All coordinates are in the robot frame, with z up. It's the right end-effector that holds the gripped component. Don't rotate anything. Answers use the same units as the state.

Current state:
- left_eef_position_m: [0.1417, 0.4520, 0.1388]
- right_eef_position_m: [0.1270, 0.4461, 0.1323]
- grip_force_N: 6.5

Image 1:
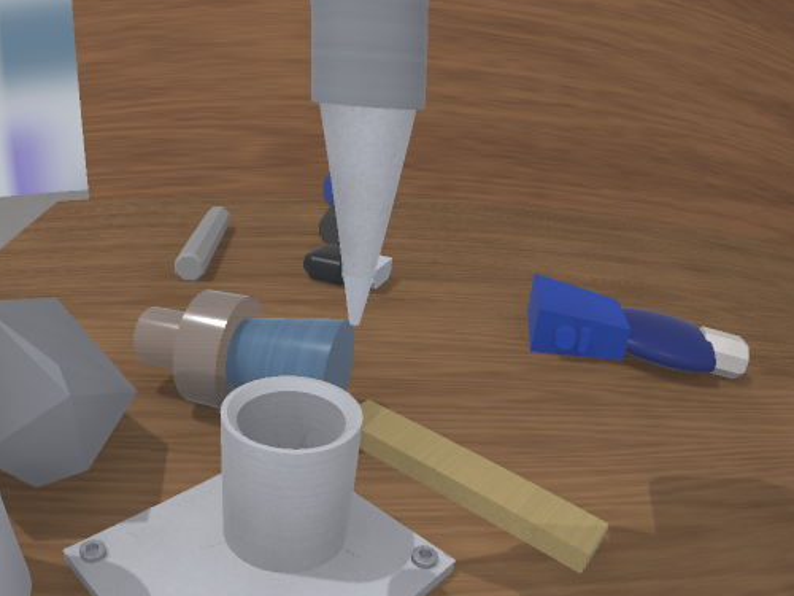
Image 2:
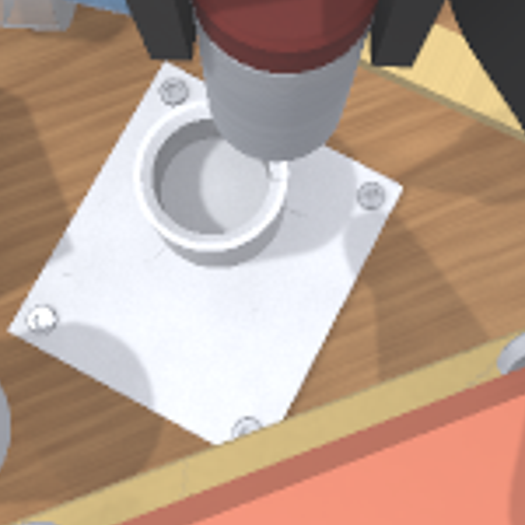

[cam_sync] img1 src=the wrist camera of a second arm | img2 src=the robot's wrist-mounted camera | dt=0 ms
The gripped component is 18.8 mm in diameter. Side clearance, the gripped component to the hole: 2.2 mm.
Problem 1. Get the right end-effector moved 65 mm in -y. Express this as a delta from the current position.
[0.0000, -0.0650, 0.0000]
